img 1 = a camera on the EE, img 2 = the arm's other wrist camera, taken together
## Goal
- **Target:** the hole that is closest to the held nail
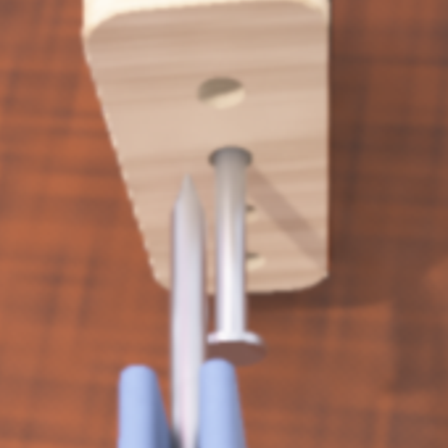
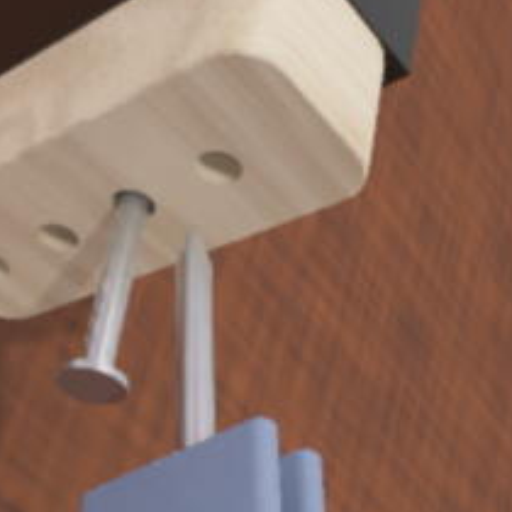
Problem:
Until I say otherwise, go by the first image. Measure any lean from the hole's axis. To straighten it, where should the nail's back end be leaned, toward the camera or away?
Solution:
It should be leaned away from the camera.
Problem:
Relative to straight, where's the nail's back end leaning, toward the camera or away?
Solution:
It's leaning toward the camera.
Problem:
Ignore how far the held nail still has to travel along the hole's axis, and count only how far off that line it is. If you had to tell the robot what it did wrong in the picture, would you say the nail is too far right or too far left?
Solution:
I'd say it's too far left.
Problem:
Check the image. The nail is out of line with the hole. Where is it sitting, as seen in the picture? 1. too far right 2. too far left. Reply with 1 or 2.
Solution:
2
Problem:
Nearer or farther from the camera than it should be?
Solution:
nearer
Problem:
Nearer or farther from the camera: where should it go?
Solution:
farther
